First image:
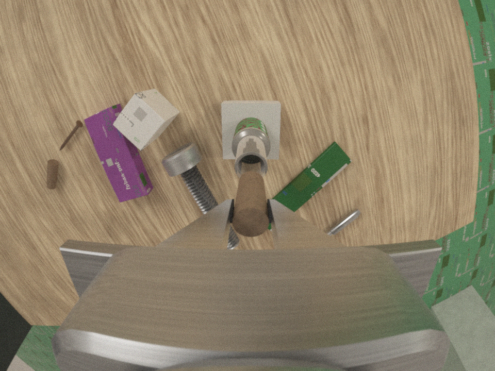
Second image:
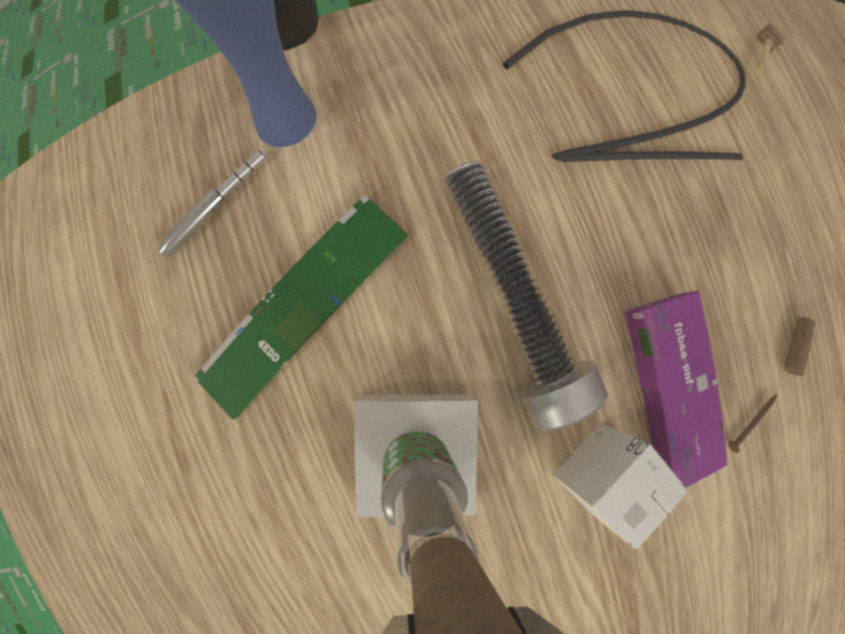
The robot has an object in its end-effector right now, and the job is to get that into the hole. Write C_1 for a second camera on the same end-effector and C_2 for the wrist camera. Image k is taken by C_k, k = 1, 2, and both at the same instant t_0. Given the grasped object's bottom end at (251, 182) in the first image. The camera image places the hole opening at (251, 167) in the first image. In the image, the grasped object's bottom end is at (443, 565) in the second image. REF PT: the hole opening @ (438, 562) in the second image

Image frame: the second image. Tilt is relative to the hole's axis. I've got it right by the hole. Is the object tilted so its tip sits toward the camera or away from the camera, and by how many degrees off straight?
Tip away from the camera, 4°
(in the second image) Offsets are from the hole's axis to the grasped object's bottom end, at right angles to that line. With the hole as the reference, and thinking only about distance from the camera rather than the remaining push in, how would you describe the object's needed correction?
Further from the camera
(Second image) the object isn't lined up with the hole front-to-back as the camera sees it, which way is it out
forward, toward the camera
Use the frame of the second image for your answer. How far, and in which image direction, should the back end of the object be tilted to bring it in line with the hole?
2° to the left
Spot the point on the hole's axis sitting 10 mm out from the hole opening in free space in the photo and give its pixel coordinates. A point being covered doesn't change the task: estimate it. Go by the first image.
(251, 174)
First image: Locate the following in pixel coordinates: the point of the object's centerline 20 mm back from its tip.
(251, 202)
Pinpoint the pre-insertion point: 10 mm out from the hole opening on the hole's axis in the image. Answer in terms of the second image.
(443, 583)
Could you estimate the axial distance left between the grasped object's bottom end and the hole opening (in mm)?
10.3
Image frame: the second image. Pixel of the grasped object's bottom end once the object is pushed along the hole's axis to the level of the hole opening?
(438, 544)
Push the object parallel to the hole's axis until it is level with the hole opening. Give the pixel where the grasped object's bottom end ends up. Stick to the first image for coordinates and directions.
(251, 175)
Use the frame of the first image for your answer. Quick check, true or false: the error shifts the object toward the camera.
False
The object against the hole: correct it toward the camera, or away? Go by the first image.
toward the camera
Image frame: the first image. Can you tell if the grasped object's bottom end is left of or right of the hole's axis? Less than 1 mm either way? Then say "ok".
ok
